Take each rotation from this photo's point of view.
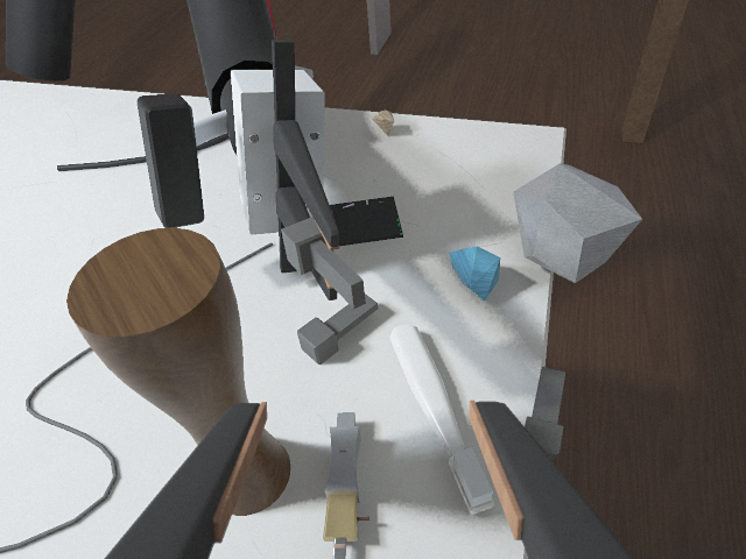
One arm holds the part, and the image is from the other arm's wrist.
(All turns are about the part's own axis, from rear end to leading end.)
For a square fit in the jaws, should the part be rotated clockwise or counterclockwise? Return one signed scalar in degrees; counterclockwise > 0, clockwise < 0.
-10
